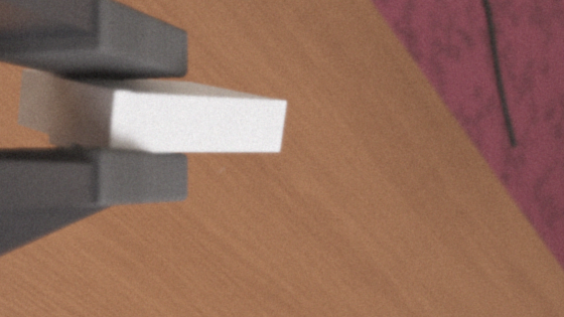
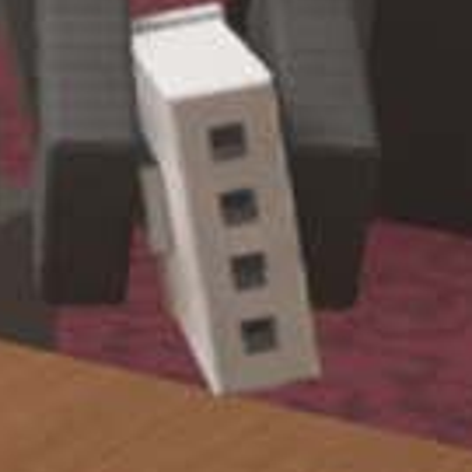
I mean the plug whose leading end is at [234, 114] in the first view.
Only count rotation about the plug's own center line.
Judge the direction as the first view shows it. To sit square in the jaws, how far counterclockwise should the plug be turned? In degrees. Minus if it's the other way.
12
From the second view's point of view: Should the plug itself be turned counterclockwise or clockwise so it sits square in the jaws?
Clockwise
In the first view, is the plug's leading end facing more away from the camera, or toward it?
Away
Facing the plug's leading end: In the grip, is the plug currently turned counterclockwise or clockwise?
Counterclockwise
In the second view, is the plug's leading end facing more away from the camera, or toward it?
Toward
